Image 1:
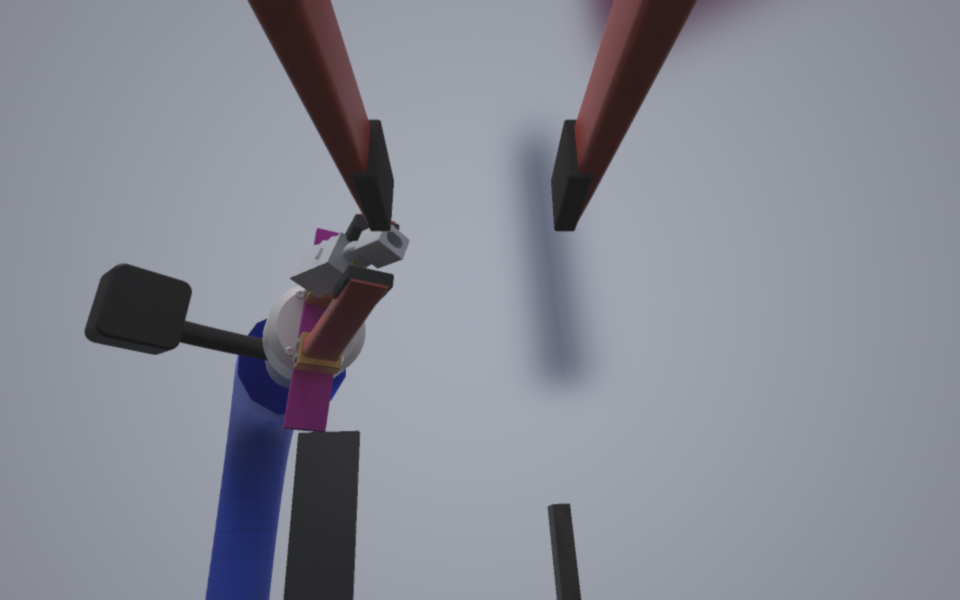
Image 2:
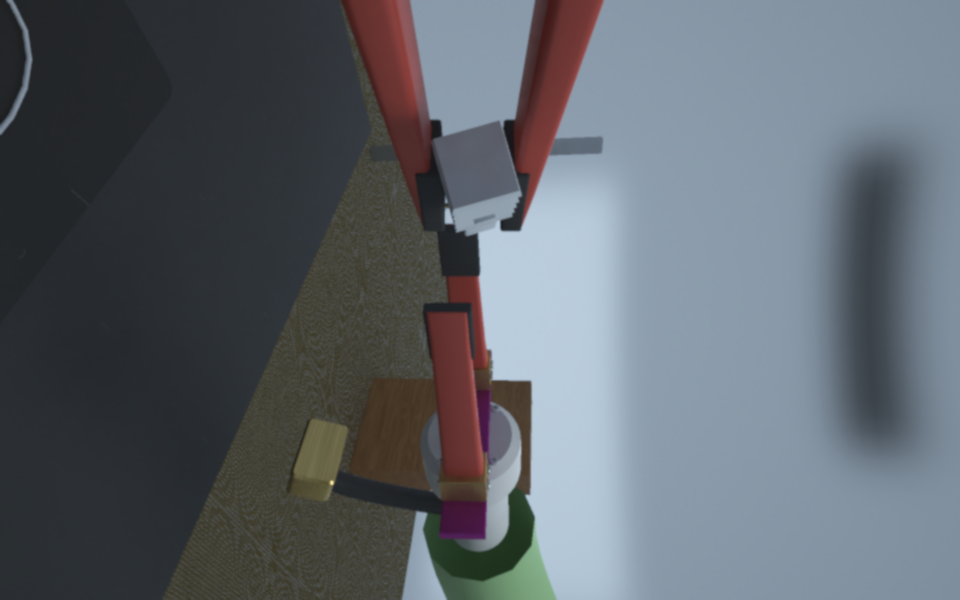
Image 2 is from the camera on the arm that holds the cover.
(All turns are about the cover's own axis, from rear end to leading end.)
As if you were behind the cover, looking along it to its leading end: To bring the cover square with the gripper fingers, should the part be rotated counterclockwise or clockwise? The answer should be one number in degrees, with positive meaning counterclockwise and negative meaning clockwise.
-16

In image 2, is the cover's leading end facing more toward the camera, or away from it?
away
